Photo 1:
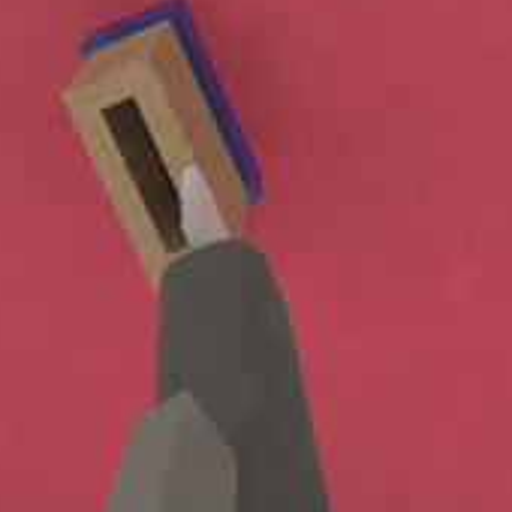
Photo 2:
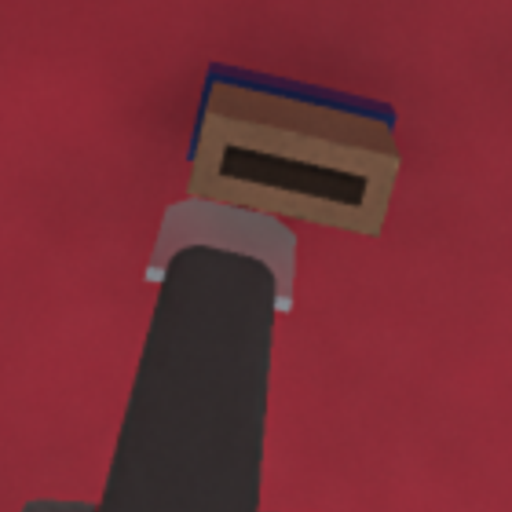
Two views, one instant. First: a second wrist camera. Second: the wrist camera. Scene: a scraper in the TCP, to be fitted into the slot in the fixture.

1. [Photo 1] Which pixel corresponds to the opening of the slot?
(151, 177)
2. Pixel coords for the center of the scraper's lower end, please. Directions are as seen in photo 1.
(216, 216)
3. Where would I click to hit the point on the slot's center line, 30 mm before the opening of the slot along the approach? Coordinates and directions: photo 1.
(125, 247)
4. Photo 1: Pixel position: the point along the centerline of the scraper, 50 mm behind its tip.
(229, 355)
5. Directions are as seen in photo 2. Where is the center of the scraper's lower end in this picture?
(233, 209)
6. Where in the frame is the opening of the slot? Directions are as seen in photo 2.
(293, 175)
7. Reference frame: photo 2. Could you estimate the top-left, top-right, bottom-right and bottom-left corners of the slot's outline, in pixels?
(225, 144), (368, 177), (360, 207), (218, 174)
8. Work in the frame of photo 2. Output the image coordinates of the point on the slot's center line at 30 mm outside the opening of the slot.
(296, 225)
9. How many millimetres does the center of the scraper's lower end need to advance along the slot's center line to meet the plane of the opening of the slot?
3.1 mm
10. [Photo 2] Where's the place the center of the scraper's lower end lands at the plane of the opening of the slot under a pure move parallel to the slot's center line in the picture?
(234, 204)
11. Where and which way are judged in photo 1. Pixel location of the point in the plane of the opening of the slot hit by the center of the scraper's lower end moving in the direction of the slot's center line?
(218, 209)
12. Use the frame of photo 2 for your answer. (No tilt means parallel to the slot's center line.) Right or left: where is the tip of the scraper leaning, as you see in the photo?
right
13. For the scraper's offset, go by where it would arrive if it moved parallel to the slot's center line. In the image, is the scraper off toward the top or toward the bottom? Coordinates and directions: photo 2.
Bottom
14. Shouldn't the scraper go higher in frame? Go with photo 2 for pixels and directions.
Yes
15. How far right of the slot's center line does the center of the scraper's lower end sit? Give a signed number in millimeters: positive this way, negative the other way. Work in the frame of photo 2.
-9.6
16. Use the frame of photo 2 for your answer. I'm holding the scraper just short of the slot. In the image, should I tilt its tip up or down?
Down
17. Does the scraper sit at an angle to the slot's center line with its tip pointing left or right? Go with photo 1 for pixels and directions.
Left
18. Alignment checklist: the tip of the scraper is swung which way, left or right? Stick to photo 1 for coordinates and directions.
left
